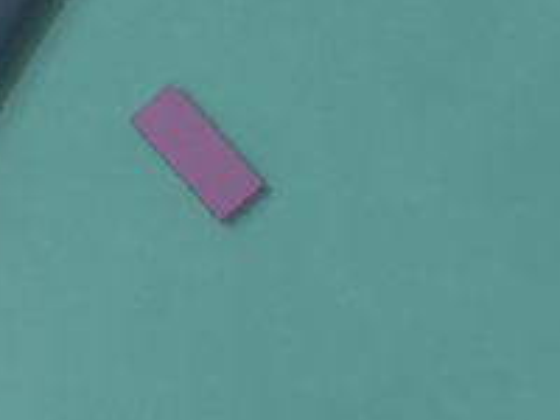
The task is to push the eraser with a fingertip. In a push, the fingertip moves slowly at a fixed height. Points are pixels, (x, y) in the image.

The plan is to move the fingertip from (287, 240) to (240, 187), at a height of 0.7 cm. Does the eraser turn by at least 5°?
No
